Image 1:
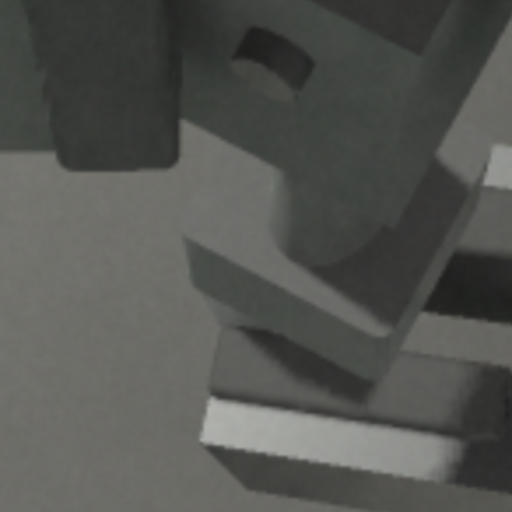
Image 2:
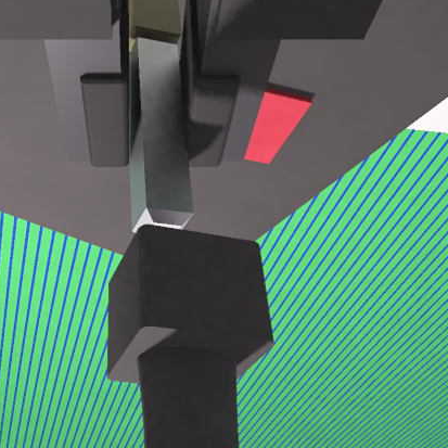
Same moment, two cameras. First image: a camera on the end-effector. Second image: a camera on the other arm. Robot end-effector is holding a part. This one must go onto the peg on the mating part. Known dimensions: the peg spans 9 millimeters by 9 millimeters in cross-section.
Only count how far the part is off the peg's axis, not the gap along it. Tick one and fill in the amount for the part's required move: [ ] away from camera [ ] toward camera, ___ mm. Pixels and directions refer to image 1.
Away from camera, 7 mm
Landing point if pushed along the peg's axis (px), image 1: (342, 273)
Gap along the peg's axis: 11 mm
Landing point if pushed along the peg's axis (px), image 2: (176, 203)
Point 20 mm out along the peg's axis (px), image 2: (169, 337)
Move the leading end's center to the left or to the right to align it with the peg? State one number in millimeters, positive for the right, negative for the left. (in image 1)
-7
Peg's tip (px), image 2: (162, 231)
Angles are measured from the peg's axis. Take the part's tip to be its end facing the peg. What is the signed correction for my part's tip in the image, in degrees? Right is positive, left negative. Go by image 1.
5°
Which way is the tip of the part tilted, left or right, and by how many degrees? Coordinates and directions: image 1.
Left, 5 degrees
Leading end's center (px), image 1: (333, 240)
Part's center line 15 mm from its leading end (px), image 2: (186, 352)
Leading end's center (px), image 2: (180, 264)
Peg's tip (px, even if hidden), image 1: (246, 236)
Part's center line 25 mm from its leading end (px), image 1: (339, 151)
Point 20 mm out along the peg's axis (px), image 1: (220, 172)
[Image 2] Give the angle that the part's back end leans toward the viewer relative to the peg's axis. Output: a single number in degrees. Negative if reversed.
5
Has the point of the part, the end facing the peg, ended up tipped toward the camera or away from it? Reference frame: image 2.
Away from it
